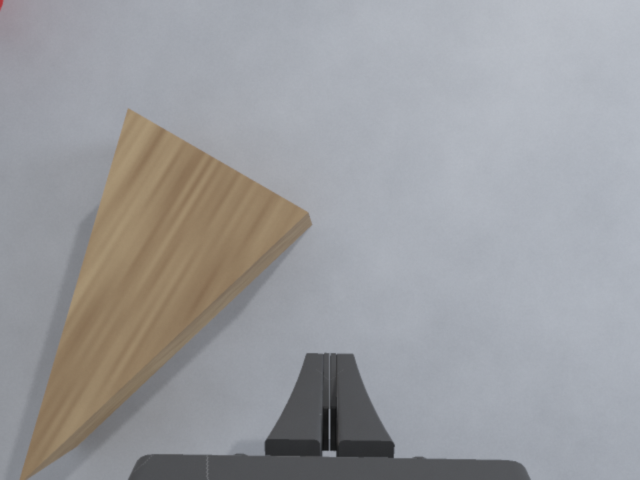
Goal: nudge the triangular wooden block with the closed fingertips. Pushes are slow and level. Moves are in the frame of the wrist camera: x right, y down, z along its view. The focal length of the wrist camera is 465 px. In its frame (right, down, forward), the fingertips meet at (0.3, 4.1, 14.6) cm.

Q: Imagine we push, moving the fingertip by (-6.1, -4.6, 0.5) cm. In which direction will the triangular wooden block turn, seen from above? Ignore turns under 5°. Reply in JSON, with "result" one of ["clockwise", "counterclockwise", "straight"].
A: {"result": "counterclockwise"}

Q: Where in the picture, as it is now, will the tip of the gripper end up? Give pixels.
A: (140, 227)
